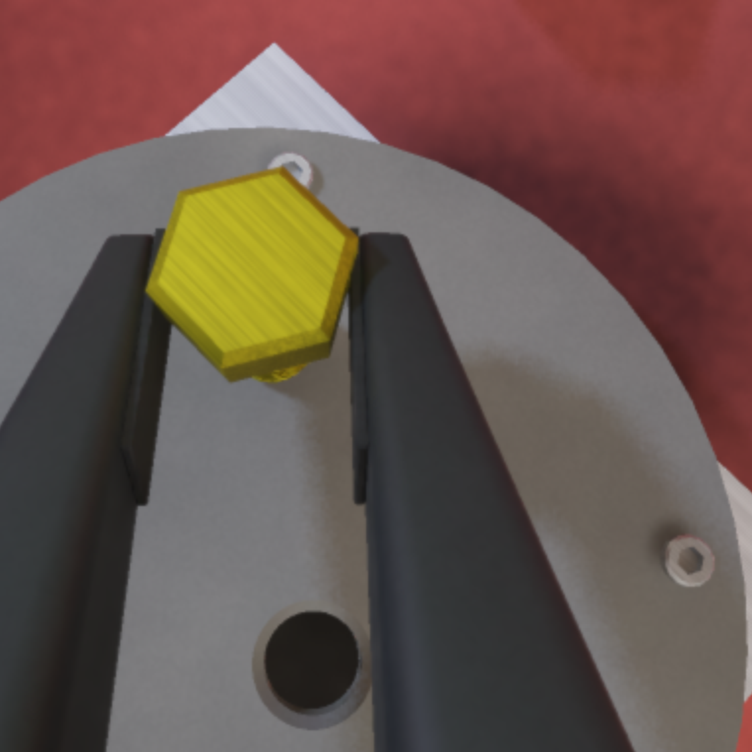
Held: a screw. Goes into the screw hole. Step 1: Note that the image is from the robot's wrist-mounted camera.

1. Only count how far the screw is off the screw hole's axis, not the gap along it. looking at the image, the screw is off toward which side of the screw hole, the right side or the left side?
the left side
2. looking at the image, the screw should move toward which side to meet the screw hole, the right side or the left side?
the right side
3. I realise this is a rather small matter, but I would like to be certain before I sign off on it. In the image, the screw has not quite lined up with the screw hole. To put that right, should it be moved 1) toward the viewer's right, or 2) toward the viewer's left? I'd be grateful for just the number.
1
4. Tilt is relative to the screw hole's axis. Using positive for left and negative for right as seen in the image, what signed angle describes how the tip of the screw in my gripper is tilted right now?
-3°
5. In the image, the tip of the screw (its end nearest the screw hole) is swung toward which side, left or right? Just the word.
right
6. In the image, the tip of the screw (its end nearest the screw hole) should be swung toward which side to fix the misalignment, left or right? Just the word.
left
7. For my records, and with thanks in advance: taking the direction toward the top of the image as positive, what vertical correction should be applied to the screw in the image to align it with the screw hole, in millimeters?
-41.4 mm
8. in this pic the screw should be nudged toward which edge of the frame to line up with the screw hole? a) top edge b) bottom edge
b
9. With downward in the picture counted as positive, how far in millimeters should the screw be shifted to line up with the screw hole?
+41.4 mm
